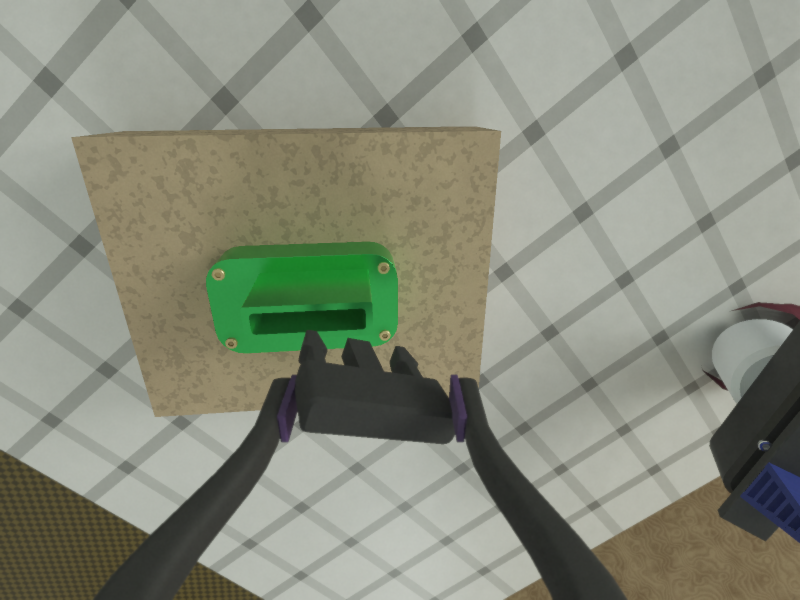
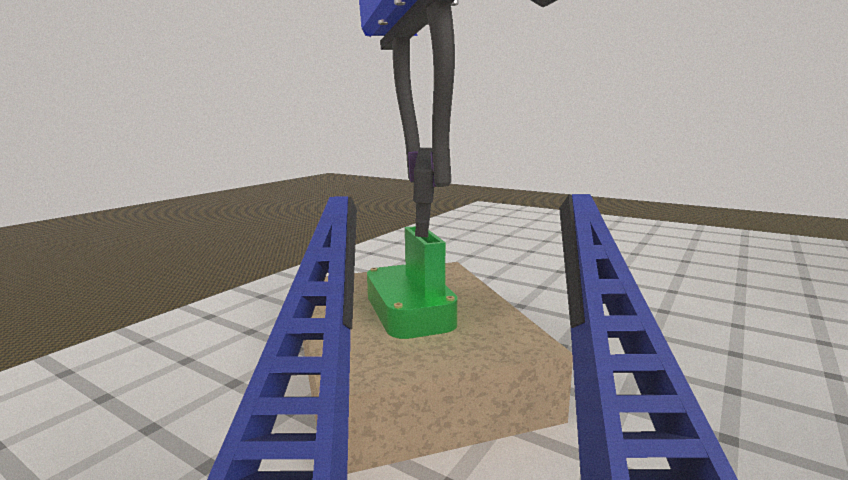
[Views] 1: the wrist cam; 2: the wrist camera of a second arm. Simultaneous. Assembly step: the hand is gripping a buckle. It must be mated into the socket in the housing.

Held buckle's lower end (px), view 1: (355, 348)
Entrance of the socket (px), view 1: (308, 321)
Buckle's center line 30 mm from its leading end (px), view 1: (380, 408)
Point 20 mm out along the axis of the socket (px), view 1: (302, 354)
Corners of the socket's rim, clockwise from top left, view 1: (248, 313), (365, 308), (366, 329), (251, 335)
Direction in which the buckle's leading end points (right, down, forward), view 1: [-0.28, -0.41, 0.87]
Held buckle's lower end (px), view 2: (423, 223)
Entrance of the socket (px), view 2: (423, 234)
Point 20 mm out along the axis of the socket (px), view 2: (423, 199)
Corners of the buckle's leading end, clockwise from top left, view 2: (418, 211), (430, 212), (428, 237), (414, 236)
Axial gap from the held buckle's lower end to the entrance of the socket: 10 mm
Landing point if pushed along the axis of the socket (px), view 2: (423, 241)
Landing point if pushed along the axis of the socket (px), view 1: (354, 333)
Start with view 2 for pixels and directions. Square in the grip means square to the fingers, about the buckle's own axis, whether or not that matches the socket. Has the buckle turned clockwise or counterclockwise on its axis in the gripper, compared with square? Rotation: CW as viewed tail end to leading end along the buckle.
Clockwise
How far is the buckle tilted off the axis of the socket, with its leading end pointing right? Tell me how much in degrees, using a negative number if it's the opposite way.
-3
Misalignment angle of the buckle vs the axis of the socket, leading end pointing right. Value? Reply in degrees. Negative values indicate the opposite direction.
-3
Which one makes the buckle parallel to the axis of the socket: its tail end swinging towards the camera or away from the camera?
Away
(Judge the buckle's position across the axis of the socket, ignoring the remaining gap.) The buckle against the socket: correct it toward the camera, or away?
away
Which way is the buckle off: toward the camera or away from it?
Toward the camera, 15 mm.
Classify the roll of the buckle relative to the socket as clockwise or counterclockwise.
Clockwise
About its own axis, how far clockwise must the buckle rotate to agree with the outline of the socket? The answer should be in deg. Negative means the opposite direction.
-20
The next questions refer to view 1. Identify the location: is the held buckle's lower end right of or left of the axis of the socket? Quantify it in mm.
Right, 15 mm
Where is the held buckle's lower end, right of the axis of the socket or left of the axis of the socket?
Right
